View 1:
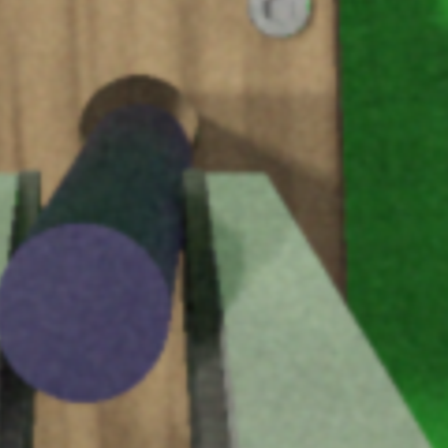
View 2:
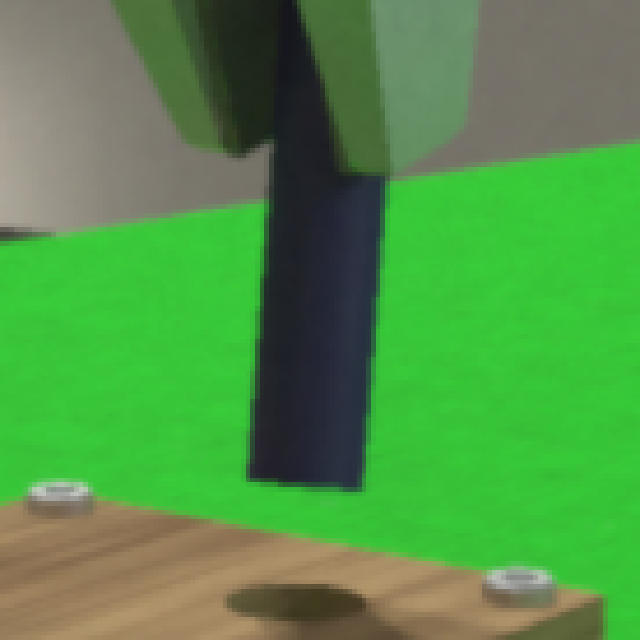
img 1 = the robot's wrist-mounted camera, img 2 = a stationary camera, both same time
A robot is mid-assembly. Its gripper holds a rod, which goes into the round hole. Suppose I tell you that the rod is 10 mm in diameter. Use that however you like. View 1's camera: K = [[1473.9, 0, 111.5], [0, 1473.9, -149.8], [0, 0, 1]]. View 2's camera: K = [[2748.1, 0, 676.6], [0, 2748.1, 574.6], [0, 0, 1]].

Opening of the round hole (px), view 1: (138, 133)
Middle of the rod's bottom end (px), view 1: (139, 156)
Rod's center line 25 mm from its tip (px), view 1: (120, 208)
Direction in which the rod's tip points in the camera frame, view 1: [0.08, 0.05, 1.00]
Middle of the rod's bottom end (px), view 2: (305, 485)
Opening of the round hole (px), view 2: (296, 601)
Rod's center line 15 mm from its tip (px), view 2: (318, 307)
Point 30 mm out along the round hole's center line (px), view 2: (297, 250)
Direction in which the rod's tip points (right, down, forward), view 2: [-0.09, 0.99, 0.07]
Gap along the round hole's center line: 10.0 mm
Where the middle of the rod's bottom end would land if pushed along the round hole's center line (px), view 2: (304, 599)
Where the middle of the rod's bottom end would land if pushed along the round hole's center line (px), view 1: (138, 122)
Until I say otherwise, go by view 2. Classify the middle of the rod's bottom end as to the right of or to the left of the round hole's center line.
Right
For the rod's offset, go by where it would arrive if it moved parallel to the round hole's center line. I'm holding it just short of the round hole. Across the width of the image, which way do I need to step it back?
To the left.
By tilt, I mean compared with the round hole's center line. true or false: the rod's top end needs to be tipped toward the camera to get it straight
true
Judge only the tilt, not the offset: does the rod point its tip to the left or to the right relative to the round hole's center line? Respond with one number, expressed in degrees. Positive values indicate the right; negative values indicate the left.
-4
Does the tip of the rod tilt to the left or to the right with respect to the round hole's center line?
Left
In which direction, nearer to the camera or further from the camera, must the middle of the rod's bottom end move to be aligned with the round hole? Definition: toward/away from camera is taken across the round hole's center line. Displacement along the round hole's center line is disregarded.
Nearer
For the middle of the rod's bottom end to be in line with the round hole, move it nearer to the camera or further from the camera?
Nearer
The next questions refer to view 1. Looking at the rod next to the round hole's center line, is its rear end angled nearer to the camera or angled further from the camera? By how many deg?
11 degrees nearer
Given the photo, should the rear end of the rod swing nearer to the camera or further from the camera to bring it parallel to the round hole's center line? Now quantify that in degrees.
11 degrees further
